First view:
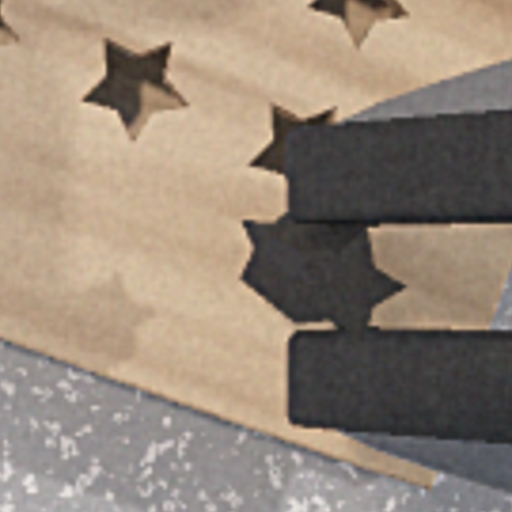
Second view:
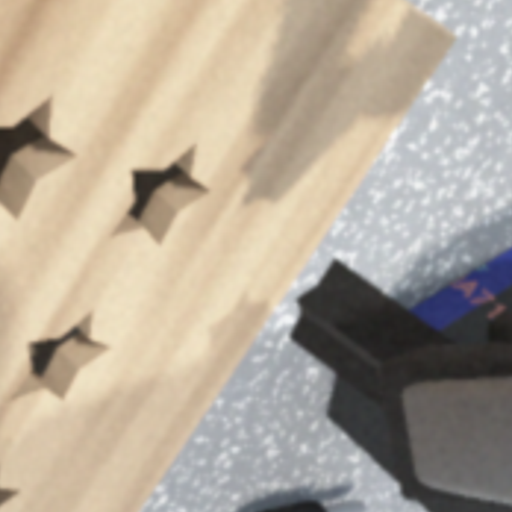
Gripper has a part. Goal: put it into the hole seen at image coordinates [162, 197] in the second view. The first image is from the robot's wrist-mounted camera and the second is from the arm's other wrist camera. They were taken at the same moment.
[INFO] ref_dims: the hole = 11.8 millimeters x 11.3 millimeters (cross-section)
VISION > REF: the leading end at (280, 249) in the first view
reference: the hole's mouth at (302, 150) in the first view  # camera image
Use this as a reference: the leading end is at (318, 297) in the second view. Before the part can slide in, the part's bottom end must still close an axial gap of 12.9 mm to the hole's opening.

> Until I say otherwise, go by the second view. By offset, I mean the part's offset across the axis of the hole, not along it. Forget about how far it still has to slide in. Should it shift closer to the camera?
Yes
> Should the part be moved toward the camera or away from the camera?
toward the camera
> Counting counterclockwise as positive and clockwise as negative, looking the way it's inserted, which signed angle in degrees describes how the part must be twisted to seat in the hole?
-20°
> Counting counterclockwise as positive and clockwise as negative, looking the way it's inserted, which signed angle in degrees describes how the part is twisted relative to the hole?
20°
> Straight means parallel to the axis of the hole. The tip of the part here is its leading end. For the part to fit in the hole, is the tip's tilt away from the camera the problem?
No
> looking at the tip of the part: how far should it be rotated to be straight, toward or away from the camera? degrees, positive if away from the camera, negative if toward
+5°
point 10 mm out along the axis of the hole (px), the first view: (321, 141)
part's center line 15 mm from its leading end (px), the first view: (315, 269)
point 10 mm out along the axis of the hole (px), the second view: (233, 262)
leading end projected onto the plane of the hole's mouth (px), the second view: (232, 220)
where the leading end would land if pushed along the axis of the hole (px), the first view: (258, 251)
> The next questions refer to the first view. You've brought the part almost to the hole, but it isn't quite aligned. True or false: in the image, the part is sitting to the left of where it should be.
True
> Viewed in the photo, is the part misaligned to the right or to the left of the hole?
Left
